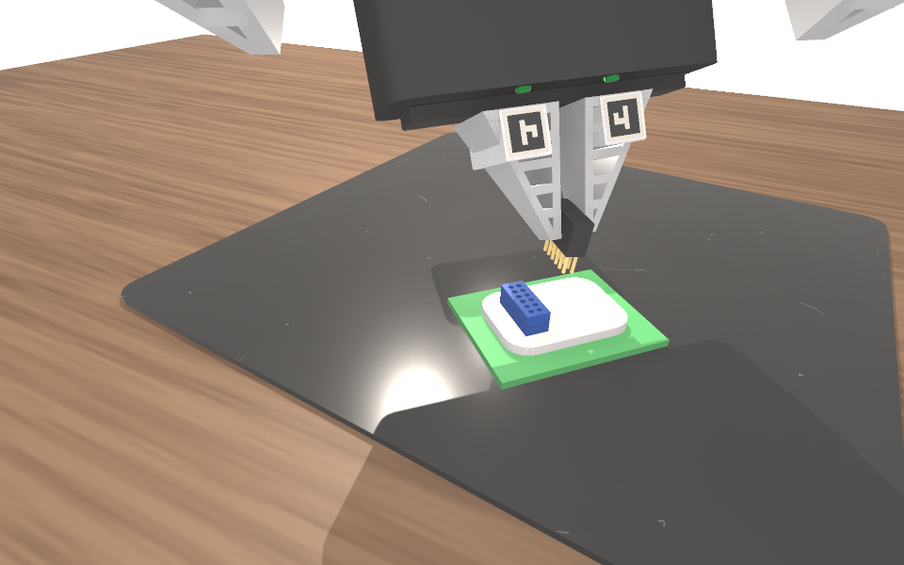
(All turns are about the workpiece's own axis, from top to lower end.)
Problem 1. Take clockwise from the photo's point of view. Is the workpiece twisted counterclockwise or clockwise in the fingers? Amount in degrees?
6 deg clockwise
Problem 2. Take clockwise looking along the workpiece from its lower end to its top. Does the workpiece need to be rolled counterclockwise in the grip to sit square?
No
